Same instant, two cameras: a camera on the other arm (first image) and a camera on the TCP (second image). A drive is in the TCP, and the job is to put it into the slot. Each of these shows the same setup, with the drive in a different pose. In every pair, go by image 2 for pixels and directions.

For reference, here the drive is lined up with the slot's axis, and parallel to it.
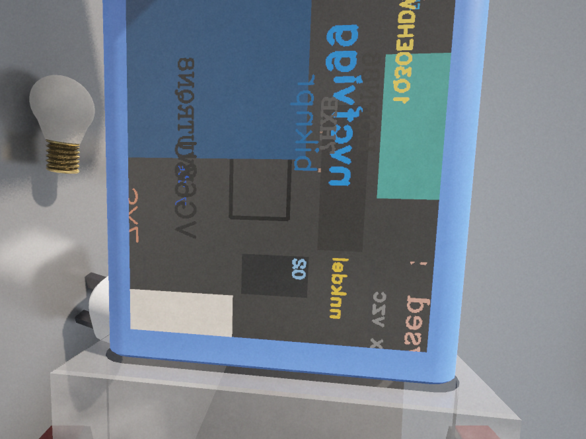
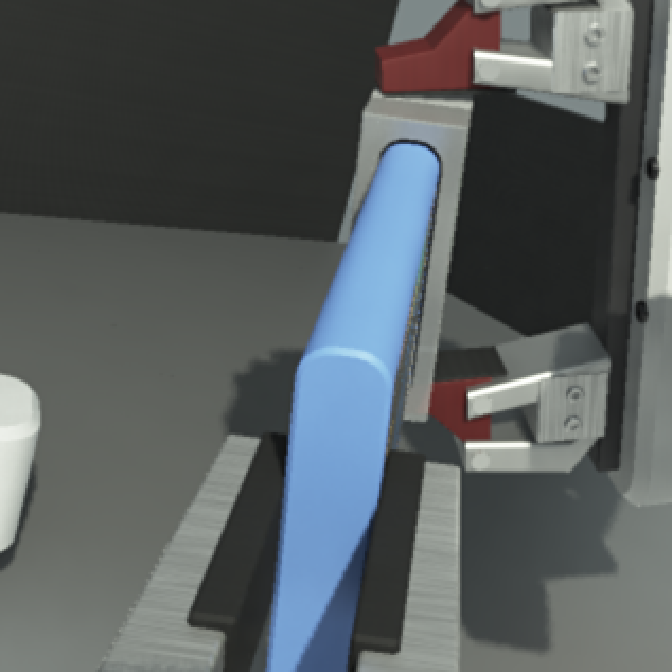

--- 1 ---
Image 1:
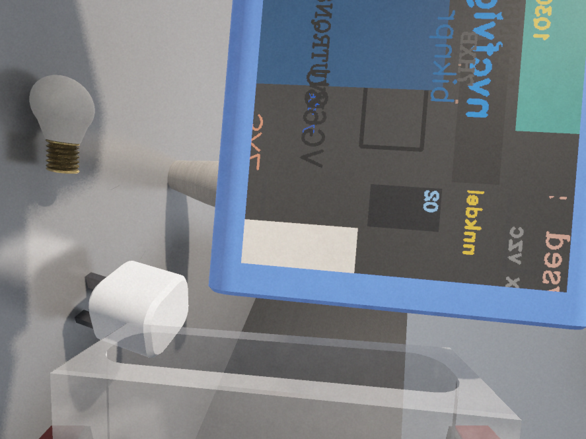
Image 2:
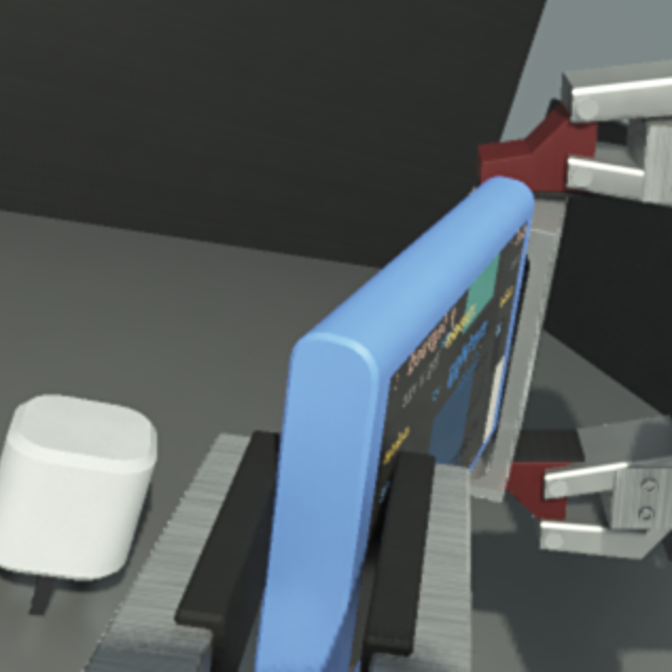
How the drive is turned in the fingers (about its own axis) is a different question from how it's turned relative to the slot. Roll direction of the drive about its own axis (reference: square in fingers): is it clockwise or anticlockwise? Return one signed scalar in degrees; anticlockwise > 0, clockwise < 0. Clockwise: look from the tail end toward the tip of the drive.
-0.5
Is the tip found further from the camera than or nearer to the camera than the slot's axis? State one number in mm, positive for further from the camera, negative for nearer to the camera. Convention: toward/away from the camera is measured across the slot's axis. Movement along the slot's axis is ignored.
-17
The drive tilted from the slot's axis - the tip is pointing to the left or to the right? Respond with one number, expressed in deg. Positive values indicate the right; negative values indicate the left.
6.6
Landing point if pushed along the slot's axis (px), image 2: [495, 291]

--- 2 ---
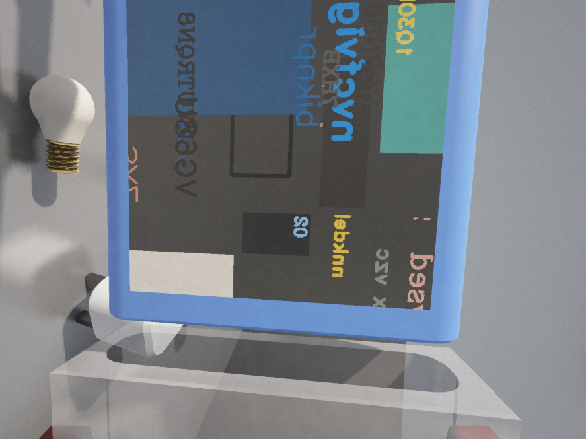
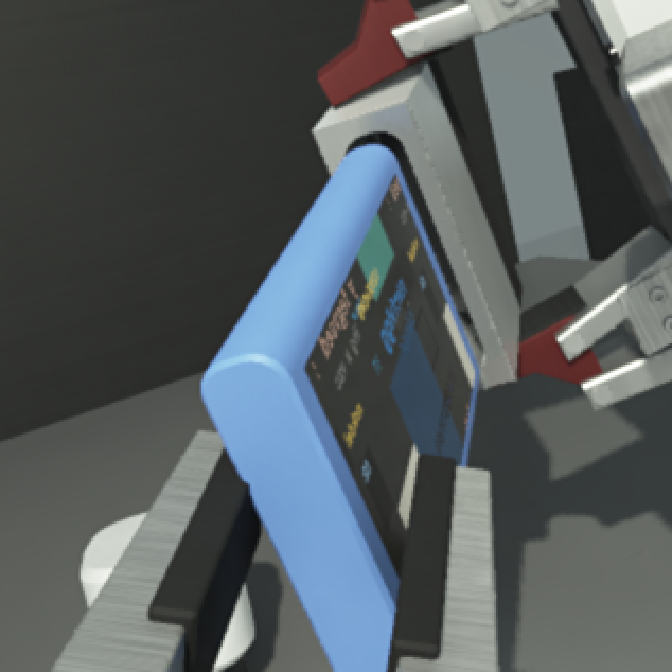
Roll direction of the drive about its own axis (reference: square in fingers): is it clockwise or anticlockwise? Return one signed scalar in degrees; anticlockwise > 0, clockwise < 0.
27.9
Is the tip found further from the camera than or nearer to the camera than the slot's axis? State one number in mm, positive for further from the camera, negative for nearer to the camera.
0
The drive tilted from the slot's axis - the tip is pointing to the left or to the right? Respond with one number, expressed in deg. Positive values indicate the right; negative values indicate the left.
0.1
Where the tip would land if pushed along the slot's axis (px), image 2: [416, 260]

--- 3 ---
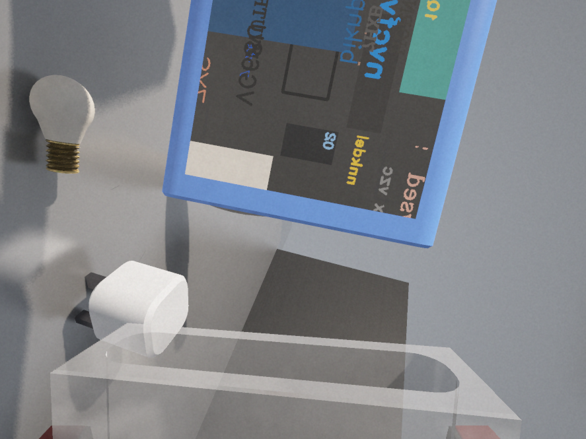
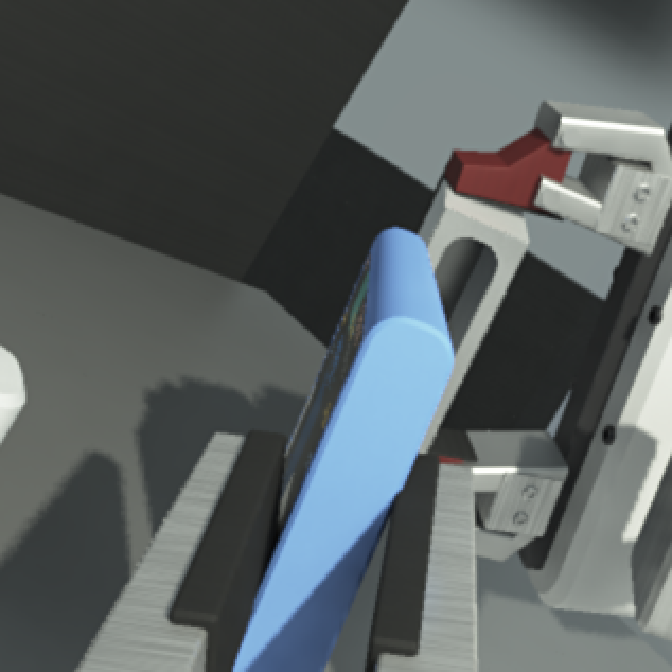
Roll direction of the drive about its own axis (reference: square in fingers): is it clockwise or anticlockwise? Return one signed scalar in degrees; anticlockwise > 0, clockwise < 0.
-14.8
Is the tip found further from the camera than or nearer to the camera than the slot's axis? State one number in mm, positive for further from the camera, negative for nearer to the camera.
-6
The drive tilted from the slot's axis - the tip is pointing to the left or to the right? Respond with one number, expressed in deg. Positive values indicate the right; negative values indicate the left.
-2.7
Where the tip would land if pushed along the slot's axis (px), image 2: [365, 317]
